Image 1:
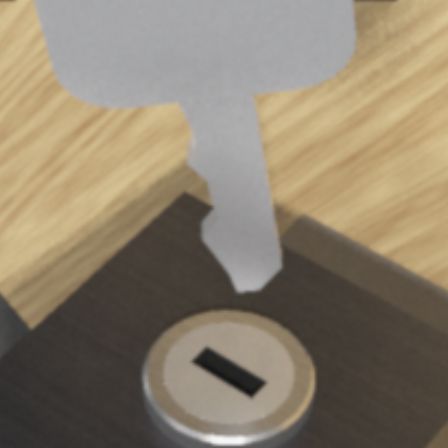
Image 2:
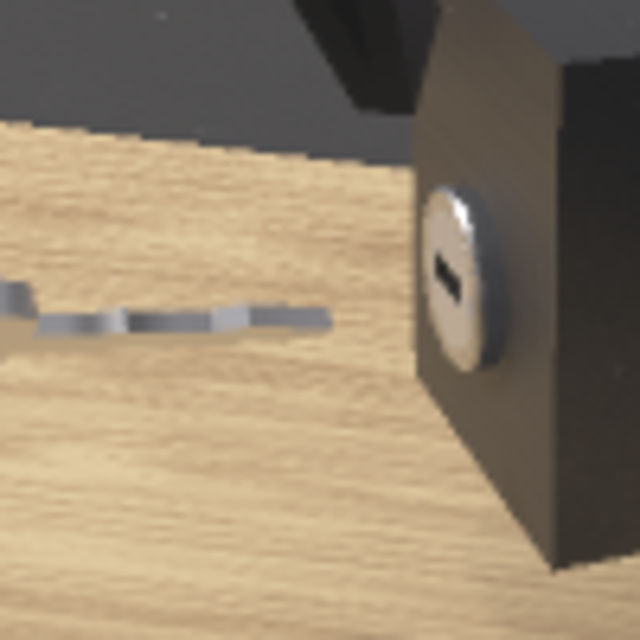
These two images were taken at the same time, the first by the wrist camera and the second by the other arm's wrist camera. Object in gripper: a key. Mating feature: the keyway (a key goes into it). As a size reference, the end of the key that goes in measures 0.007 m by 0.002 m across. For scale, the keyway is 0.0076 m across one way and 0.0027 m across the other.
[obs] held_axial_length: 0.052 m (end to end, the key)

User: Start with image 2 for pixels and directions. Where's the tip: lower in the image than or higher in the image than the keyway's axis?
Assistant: Lower
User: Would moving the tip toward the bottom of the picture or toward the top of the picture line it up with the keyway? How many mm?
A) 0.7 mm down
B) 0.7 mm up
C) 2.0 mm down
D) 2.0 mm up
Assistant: D
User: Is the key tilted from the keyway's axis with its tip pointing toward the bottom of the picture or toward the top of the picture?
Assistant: Down
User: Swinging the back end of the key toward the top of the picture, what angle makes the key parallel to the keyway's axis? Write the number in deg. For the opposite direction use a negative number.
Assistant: -6
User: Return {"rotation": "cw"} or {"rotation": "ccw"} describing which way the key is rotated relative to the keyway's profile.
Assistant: {"rotation": "ccw"}
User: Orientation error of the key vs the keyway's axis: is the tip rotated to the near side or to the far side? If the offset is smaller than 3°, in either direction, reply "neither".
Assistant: Far side
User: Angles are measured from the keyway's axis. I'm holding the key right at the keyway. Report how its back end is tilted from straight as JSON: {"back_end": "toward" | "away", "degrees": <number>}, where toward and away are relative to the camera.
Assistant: {"back_end": "toward", "degrees": 8}
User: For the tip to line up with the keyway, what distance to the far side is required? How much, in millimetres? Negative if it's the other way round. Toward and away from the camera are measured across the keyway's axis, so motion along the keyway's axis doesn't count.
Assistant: -1.2
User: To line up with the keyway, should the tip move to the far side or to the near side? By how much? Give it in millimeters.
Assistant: Near side, 1.2 mm
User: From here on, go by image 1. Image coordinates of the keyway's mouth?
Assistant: (228, 372)
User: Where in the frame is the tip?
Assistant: (248, 282)
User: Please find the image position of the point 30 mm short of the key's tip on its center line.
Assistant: (206, 61)
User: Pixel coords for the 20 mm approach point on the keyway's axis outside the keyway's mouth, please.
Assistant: (234, 231)
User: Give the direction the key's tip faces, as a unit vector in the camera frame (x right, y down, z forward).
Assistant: [0.15, 0.68, 0.72]
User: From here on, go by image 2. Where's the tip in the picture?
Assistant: (327, 320)
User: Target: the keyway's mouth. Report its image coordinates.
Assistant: (449, 279)
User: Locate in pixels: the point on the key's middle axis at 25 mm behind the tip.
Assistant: (38, 332)
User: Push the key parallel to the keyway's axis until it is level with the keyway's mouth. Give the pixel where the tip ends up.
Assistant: (448, 302)
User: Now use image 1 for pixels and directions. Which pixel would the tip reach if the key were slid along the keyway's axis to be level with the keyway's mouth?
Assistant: (244, 358)
